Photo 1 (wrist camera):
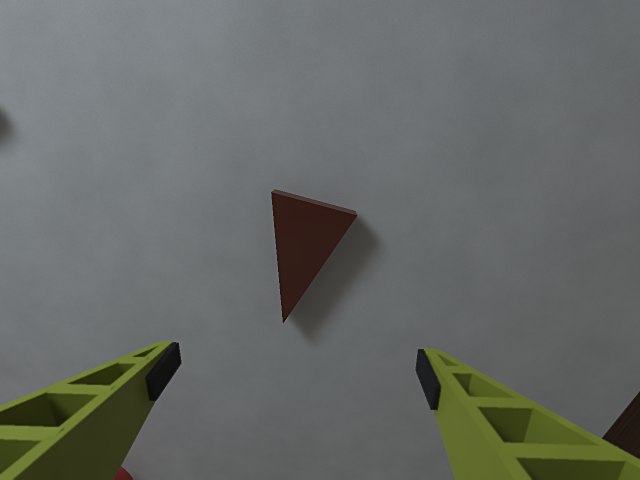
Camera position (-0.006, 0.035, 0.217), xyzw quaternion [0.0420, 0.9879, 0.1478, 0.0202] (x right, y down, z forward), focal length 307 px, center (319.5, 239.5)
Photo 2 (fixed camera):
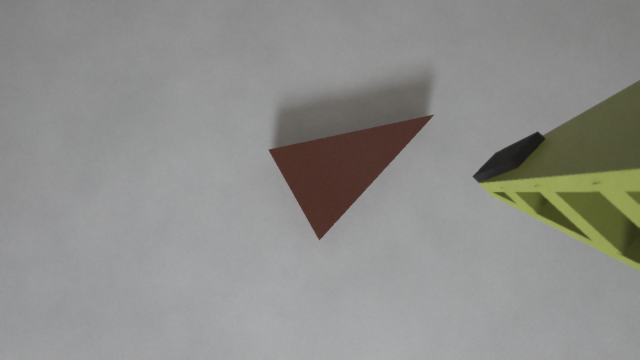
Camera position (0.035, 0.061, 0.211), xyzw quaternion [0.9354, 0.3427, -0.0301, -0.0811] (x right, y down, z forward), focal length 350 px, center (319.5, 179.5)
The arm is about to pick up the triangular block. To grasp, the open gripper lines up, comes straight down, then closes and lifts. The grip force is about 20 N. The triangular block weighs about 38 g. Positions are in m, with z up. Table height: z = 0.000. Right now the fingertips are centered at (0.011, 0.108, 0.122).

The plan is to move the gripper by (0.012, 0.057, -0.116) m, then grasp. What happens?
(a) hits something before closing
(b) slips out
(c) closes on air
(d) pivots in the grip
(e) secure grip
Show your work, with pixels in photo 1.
Open fingertips: (250, 319) and (360, 322)
Their height above the table: 0.005 m
Way in: clear.
The fingers overlap it by 0.009 m from their tips.
Width at the pads: 0.000 m
Once gripped, the pads press on it about 15° from head-on.
Weight: about 38 g
Center of mass: (303, 244), 0.062 m horizontally from the middle of where it's gripped
The pads can hold that.
Answer: e

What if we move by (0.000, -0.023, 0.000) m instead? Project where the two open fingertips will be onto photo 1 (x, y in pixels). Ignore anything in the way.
(166, 298) and (416, 304)
